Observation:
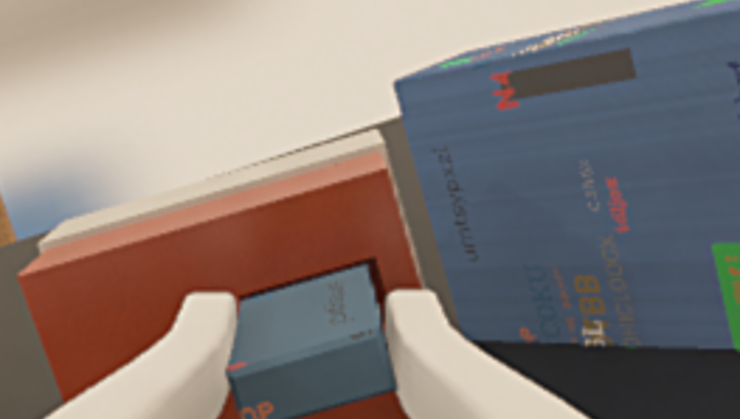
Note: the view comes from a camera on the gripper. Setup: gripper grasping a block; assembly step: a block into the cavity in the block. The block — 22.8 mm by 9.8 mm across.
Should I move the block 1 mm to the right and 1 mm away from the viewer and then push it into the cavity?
Yes. It's already straight, so go ahead.

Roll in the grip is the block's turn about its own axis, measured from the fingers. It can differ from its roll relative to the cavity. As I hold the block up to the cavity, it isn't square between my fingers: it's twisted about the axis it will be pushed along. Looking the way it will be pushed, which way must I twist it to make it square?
Clockwise

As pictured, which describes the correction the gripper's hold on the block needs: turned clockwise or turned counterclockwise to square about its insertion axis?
It needs to be turned clockwise.

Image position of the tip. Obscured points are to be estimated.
[311, 307]

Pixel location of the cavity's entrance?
[317, 308]

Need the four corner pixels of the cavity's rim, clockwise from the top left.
[238, 295], [375, 256], [394, 320], [259, 359]

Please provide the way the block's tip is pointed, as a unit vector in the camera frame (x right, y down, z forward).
[-0.03, -0.20, 0.98]

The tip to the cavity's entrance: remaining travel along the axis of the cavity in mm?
4 mm

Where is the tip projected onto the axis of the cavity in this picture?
[317, 314]

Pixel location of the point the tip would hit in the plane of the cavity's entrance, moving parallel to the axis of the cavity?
[311, 301]
